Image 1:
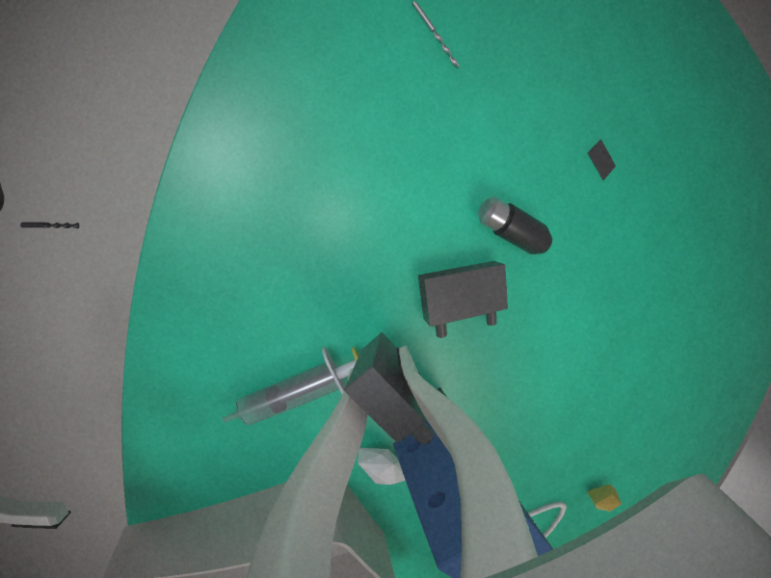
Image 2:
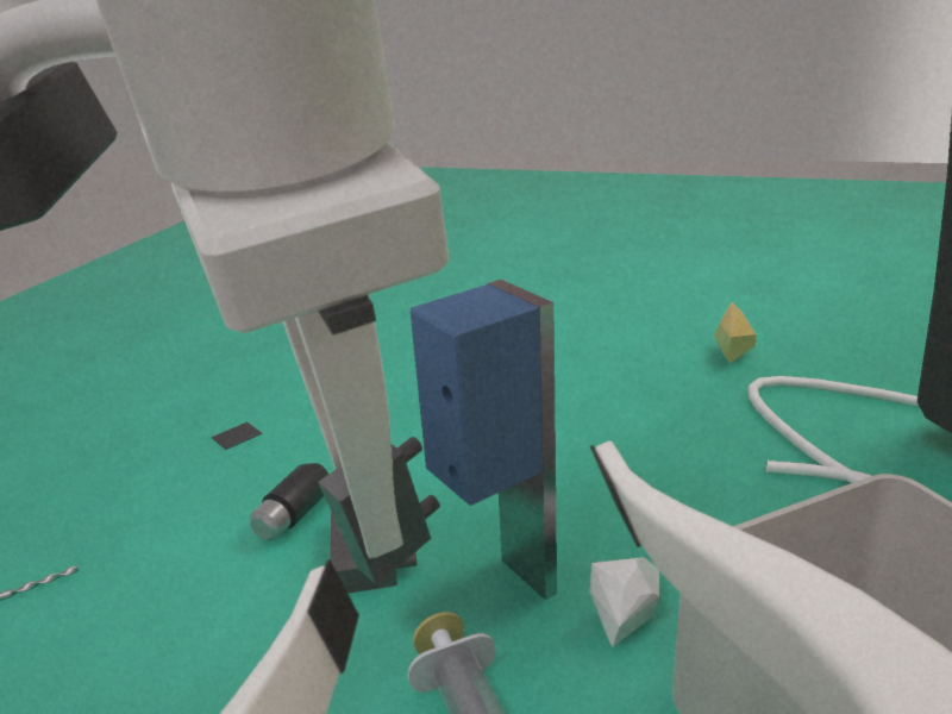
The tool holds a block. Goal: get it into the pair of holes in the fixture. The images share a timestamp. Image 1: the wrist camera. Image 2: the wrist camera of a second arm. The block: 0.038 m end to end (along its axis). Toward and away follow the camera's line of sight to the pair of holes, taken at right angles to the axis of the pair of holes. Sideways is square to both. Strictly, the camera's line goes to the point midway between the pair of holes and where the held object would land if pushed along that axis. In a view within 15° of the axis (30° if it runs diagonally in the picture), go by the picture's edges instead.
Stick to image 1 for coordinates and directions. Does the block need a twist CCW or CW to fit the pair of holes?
It needs a 7° twist CCW.
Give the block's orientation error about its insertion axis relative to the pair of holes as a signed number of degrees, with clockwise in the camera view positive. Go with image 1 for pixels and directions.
7°
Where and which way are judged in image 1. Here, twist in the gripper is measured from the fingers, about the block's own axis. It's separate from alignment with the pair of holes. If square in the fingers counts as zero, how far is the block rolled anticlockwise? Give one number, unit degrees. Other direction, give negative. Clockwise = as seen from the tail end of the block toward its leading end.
-2
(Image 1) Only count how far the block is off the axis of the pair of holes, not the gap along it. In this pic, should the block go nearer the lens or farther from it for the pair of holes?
Nearer
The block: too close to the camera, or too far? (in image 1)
Too far
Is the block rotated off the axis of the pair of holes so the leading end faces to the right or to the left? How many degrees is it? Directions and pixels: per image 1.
Right, 4 degrees
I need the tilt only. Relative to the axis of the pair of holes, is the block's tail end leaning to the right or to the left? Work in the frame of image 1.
Left
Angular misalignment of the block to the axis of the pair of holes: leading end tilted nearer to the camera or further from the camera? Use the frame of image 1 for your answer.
Nearer
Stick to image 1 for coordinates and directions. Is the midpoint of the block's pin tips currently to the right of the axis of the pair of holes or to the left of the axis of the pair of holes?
Right
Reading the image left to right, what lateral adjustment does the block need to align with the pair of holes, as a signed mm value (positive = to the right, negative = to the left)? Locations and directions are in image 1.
-15 mm
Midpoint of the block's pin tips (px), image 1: [426, 419]
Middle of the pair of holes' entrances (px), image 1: [423, 470]
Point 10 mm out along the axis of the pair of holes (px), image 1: [410, 456]
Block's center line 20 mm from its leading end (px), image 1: [395, 387]
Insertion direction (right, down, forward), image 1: [0.55, 0.78, 0.29]
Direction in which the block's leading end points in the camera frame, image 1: [0.67, 0.74, 0.05]
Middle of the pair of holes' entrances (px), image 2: [450, 434]
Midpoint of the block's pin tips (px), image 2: [426, 472]
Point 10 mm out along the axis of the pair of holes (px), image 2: [426, 444]
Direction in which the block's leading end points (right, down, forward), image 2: [0.71, -0.54, 0.45]
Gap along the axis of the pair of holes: 5 mm
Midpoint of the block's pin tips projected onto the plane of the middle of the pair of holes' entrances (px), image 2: [438, 467]
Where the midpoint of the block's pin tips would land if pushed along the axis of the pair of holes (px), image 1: [432, 426]
